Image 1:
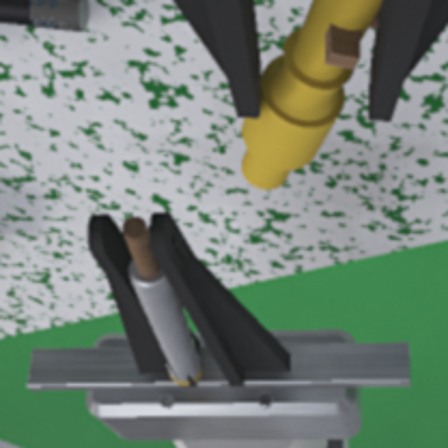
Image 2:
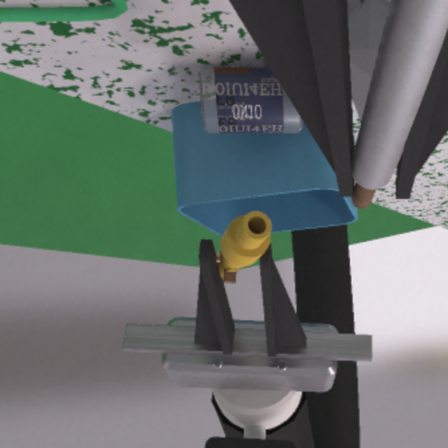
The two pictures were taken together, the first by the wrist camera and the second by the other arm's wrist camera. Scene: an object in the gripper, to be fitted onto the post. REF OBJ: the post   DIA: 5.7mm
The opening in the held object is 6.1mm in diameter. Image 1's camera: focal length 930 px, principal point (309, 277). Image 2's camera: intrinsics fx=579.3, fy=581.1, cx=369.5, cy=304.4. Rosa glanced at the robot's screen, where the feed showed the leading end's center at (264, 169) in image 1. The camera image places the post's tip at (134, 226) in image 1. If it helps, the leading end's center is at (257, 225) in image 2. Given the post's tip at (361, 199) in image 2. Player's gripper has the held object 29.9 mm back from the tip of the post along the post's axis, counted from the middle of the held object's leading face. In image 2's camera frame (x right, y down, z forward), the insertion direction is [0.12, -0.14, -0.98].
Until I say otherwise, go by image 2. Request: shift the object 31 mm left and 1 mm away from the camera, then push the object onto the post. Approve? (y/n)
No. That move goes the wrong way. Tilt the object's tail end 15° right, pivoting on its leading end. Move the object 31 mm right and 1 mm away from the camera. Then guide it straight on.

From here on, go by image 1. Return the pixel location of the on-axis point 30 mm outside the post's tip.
(110, 159)

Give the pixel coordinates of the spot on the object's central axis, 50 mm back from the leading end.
(339, 17)

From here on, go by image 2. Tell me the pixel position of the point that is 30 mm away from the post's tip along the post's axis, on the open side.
(351, 228)

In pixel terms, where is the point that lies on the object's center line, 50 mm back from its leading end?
(231, 258)

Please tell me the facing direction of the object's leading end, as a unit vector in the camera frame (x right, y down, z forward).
[0.38, -0.14, -0.91]

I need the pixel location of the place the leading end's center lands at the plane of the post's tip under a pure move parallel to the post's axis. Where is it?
(250, 195)

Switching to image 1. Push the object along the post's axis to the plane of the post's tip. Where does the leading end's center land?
(268, 235)

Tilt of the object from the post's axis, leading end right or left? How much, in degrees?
Left, 15°

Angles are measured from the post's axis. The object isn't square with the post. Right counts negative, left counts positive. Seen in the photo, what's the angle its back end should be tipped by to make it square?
15°
